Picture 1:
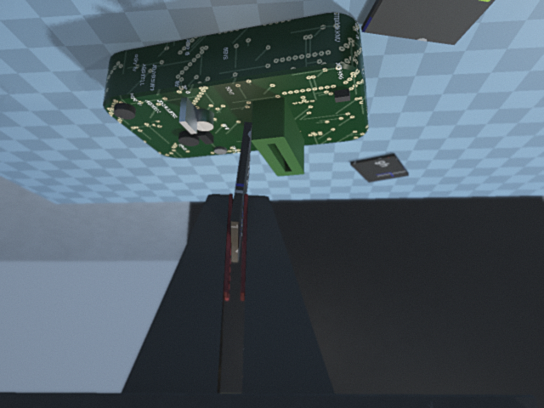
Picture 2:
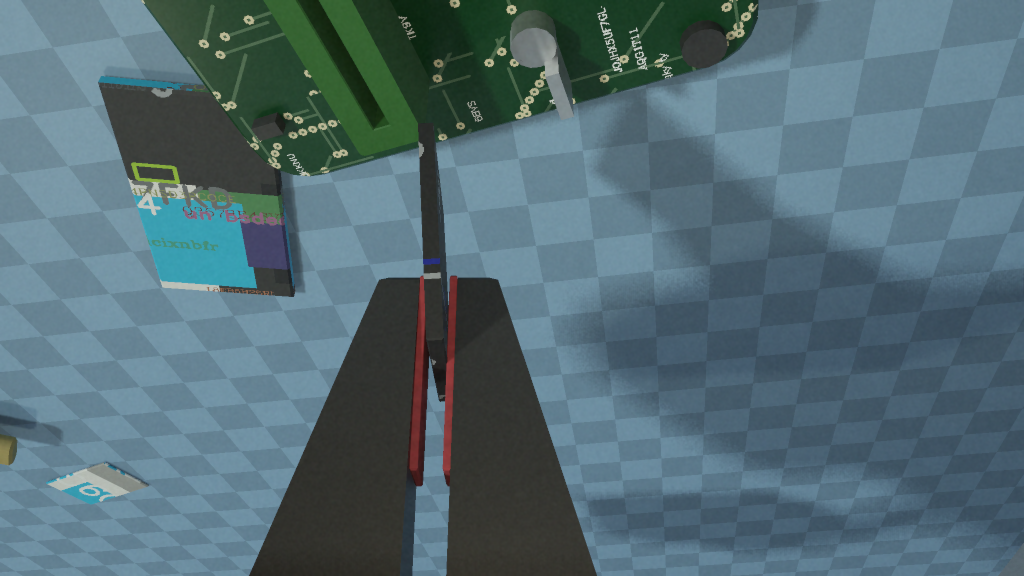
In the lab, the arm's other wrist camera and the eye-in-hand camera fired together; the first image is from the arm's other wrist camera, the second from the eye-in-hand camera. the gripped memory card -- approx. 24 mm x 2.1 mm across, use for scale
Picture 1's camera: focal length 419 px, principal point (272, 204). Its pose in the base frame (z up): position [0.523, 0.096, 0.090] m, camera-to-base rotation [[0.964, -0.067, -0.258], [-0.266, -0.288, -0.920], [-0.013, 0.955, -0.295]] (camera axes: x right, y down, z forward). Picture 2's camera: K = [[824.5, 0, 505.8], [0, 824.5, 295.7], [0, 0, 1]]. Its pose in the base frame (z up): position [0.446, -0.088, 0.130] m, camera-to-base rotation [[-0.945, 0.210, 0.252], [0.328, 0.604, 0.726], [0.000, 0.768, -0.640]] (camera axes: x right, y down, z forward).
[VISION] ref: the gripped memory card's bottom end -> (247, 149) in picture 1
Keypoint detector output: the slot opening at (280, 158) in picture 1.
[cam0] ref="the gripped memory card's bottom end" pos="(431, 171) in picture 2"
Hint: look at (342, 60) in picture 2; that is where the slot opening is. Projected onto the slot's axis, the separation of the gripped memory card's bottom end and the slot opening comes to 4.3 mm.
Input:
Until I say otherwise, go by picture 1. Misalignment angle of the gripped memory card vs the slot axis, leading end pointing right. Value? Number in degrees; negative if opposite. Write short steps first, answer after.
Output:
Leading end at (247, 149)
30 mm back along its center line: (235, 237)
If it were straight, that would be at (244, 246)
The difference has a component of 7.3 px left
At about 3.67 px/mm, that's 7.3 / 3.67 = 2.0 mm
Its tail end leans asin(2.0 / 30) = 4° that way, so its leading end points right
=> 4

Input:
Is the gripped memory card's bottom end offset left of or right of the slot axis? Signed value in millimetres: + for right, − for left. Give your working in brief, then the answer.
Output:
Leading end at (247, 149), slot at (280, 158)
Gap along the axis ≈ 4.3 mm
Pushed straight in, it lands at (247, 136)
Its miss has a component of 32.9 px left
Scale that way ≈ 3.08 px/mm
Offset = 32.9 / 3.08 = 10.7 mm
=> -10.7

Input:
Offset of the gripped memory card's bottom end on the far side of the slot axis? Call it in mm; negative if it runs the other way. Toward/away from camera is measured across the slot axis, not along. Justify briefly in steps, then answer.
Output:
Picture 1: leading end at (247, 149), slot at (280, 158)
Picture 2: leading end at (431, 171), slot at (342, 60)
Let g be the gap along the axis, d the offset away from picture 1's camera, and s the offset to the right in picture 1
s ≈ -10.7 mm
In picture 1 it looks -2.9 mm out along the axis: 0.92 g + 0.4 d + 0.02 s = -2.9
In picture 2 it looks 12.1 mm out along the axis: 0.58 g - 0.76 d + 0.29 s = 12.1
Solving: g = 4.3 mm, d = -16.7 mm
=> -16.7

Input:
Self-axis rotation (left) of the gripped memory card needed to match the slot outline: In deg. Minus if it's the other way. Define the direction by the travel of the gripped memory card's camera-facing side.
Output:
19

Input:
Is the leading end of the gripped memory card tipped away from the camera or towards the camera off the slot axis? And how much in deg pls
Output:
15° away

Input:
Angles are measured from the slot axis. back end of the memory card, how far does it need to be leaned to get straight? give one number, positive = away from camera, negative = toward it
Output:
+15°
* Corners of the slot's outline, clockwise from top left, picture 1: (266, 144), (274, 143), (291, 171), (285, 172)
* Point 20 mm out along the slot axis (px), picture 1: (279, 214)
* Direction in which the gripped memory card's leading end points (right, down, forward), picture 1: [0.07, -0.85, 0.53]
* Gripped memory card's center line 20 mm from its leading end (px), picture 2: (437, 292)
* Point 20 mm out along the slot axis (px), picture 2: (321, 156)
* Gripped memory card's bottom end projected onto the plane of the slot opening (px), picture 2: (433, 152)
